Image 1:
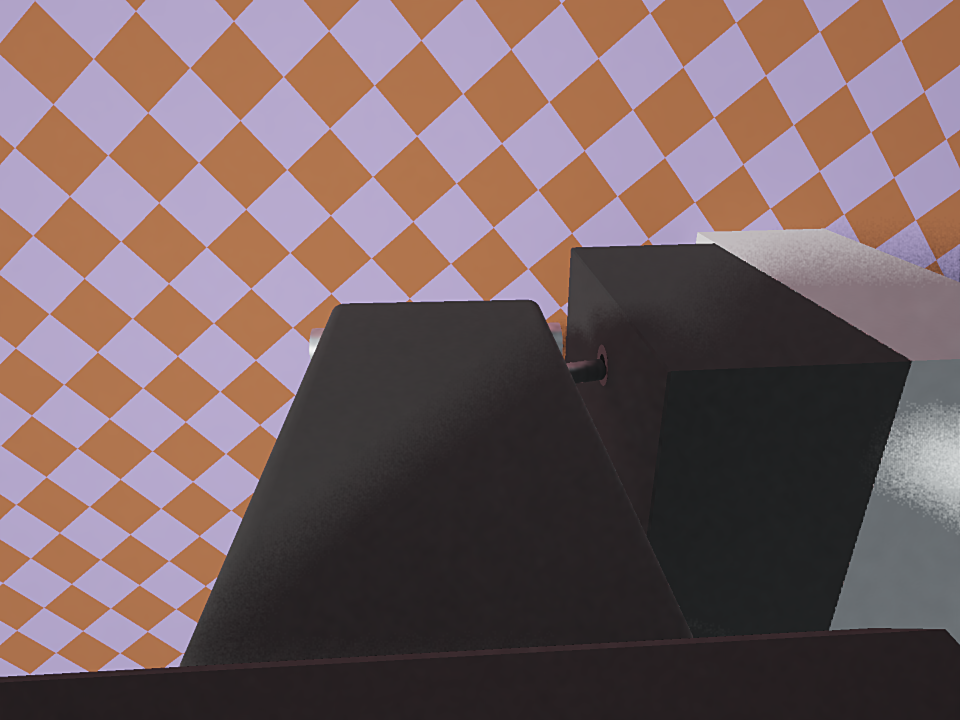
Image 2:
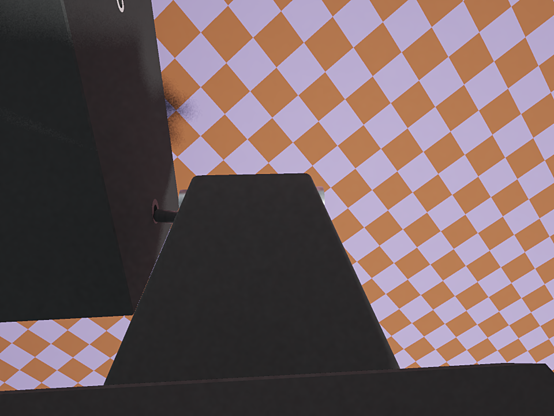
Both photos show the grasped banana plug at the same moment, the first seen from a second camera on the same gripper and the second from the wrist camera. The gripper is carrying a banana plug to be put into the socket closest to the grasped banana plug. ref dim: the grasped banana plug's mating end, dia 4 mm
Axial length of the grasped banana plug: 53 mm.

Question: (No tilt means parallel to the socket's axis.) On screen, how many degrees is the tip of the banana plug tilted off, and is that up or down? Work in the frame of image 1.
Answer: 5.2°, up

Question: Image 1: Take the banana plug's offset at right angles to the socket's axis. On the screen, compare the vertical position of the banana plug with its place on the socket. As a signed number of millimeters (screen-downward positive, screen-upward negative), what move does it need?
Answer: -0.7 mm

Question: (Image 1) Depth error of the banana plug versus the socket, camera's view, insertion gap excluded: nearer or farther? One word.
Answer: nearer

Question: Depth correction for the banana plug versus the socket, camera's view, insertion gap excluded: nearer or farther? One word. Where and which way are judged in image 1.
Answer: farther

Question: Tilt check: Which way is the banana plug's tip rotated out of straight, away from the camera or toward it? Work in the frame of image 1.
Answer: The tip is rotated 15.0° away from the camera.
